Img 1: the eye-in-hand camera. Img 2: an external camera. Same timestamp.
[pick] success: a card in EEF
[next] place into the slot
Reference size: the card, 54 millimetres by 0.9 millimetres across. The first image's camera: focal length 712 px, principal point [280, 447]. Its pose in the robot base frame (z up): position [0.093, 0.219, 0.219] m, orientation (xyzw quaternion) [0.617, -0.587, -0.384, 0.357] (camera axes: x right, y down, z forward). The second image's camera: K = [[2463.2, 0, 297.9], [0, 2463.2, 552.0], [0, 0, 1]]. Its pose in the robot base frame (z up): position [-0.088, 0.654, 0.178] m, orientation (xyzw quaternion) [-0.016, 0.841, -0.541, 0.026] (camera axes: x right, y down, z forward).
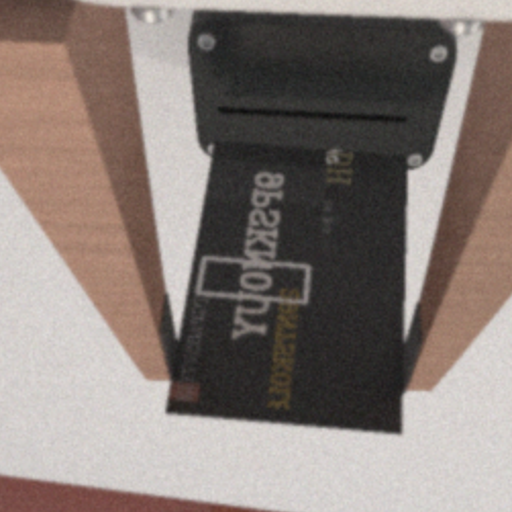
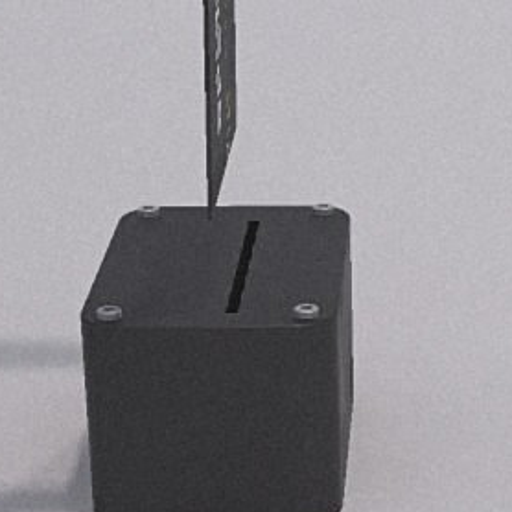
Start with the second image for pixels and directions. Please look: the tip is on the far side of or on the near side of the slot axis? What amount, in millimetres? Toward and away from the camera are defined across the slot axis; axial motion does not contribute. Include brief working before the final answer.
The second image: tip at [223, 170], slot at [243, 263]
The first image: tip at [311, 148], slot at [311, 115]
Let g be the gap along the axis, d the offset away from the second image's camera, and s the offset to the right in the second image
s ≈ -3.1 mm
In the second image it looks 17.0 mm out along the axis: 0.95 g + 0.3 d = 17.0
In the first image it looks 0.2 mm across the axis (right is positive): 1.0 d + 0.08 s = 0.2
Solving: g = 17.8 mm, d = 0.4 mm
Answer: Far side, 0.4 mm

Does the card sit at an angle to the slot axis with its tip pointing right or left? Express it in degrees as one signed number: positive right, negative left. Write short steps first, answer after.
Tip at [223, 170]
20 mm back along its center line: [221, 63]
If it were straight, that would be at [218, 62]
The difference has a component of 2.5 px right
At about 5.58 px/mm, that's 2.5 / 5.58 = 0.4 mm
Its rear end leans asin(0.4 / 20) = 1° that way, so its tip points left
Answer: -1

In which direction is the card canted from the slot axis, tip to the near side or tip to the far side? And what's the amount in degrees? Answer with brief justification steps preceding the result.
If it were straight, the card would be seen about 74° from end-on
It's seen about 72° from end-on
Its rear end leans 74 - 72 = 2° to the near side, so its tip points to the far side
Answer: Far side, 2°
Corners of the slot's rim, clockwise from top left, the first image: [218, 107], [405, 116], [404, 122], [219, 113]
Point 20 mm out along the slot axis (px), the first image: [309, 163]
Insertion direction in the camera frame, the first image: [0.06, -0.89, 0.45]
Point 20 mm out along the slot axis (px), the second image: [239, 158]
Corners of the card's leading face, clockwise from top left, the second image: [231, 129], [236, 129], [213, 216], [208, 216]
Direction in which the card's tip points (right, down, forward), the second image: [0.00, 0.89, 0.45]
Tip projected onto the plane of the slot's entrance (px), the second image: [226, 263]
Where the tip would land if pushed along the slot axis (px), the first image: [313, 105]

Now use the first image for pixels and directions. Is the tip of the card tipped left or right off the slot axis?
Right

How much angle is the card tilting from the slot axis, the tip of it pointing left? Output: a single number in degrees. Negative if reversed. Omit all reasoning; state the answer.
-2
